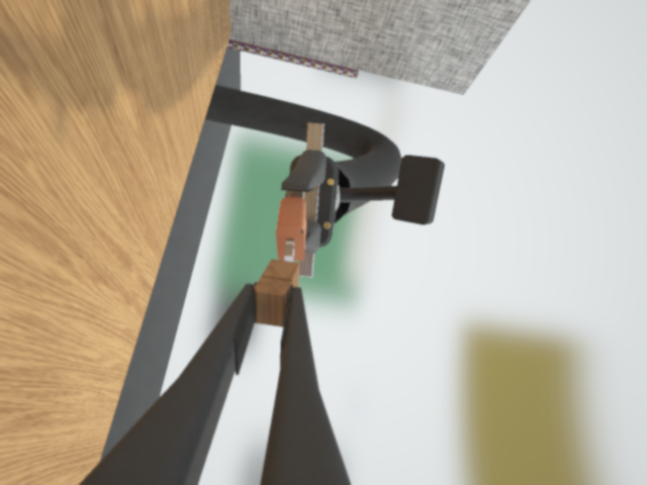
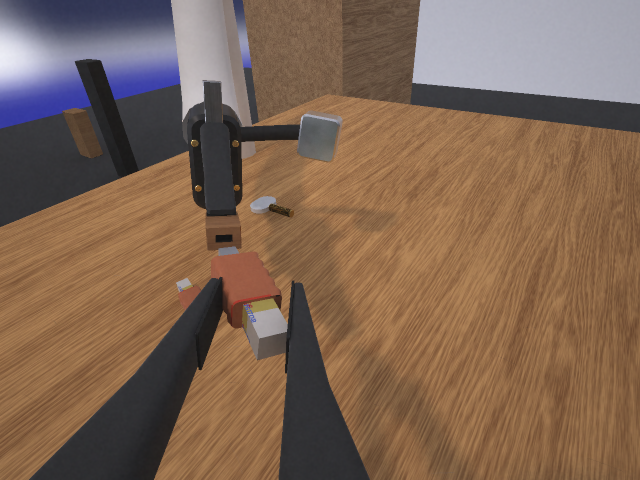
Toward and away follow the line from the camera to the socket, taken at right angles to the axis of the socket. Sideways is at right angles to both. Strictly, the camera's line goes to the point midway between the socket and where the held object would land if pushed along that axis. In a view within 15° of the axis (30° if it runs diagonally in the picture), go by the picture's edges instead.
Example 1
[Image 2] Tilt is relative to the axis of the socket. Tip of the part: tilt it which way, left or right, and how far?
11° to the right
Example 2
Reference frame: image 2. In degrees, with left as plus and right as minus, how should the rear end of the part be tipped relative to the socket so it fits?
+11°
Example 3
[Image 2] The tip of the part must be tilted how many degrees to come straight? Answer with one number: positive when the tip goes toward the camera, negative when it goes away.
-11°
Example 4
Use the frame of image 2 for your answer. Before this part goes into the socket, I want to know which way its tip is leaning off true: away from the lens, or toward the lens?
Toward the lens
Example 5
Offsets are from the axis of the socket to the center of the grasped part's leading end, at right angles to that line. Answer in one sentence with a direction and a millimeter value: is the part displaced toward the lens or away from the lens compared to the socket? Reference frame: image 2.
It is displaced 1 mm away from the lens.
